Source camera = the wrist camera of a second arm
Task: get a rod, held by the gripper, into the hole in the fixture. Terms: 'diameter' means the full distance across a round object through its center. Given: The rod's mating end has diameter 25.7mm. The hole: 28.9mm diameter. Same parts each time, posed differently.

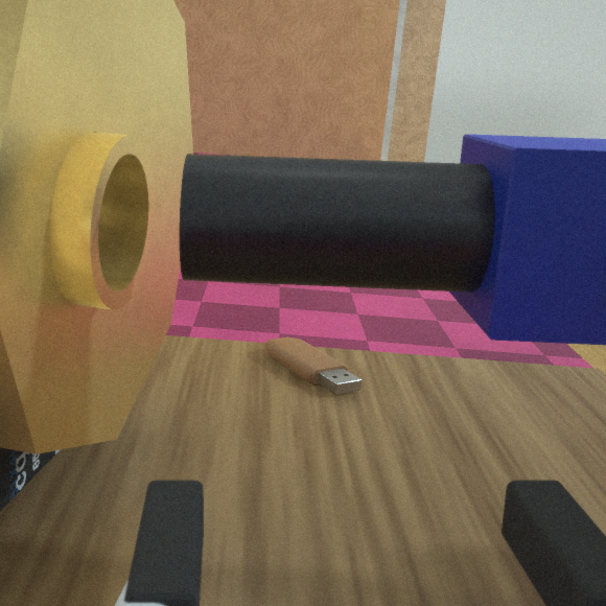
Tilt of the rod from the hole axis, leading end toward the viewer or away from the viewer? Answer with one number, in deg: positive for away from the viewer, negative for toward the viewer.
-10

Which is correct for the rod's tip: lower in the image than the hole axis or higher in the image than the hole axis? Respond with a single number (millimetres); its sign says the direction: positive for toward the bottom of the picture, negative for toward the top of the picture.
-3
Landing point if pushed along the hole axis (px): [124, 210]
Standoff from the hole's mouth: 13 mm

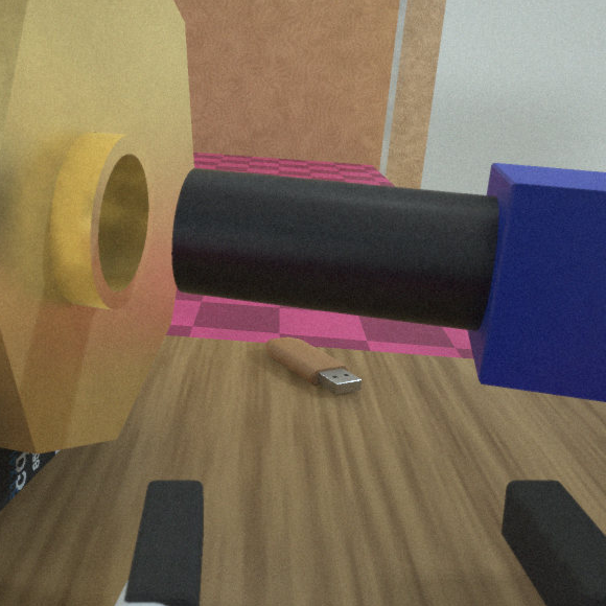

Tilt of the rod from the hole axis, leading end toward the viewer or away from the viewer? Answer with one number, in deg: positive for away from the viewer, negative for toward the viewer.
0

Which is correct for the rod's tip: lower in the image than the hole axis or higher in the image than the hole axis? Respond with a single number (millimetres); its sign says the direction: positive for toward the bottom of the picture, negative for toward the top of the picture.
0
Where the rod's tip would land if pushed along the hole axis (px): [125, 223]
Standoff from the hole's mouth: 14 mm

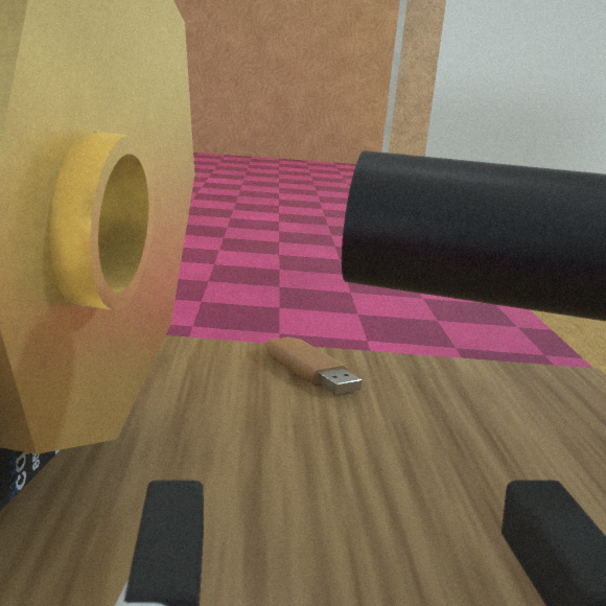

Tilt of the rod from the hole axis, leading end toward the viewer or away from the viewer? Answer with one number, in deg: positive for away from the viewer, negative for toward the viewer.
+6

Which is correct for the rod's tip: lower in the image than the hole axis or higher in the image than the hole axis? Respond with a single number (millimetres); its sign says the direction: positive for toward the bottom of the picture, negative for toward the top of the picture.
-6
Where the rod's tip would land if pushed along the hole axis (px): [127, 193]
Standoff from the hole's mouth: 47 mm

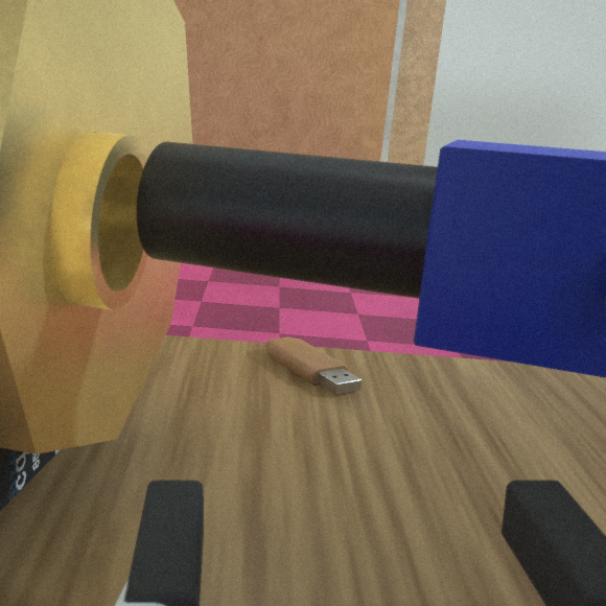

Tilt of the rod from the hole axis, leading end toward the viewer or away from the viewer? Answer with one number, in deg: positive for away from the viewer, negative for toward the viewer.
+7

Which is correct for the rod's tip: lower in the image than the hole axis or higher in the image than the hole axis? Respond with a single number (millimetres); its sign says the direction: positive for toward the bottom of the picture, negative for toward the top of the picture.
-6
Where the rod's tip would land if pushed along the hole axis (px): [142, 198]
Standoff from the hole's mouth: 5 mm

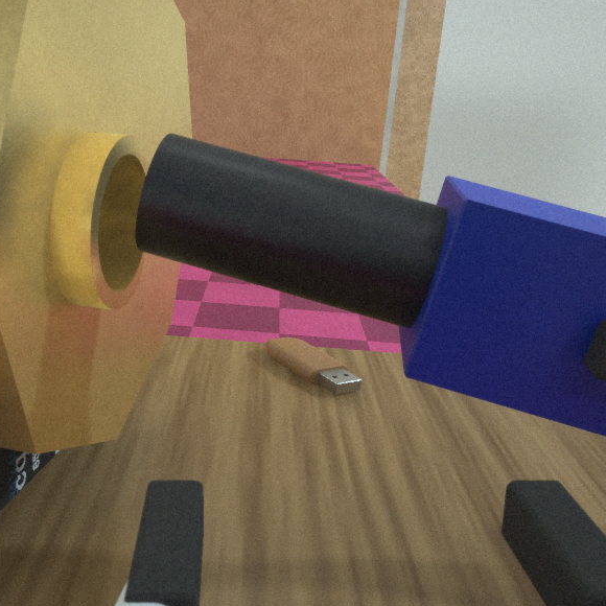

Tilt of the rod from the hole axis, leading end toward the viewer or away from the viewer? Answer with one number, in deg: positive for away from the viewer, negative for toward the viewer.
-5

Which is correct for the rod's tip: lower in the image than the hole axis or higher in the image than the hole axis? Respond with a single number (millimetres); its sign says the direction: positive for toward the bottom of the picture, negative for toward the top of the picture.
-7
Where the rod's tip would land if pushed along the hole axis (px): [134, 190]
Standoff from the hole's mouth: 5 mm
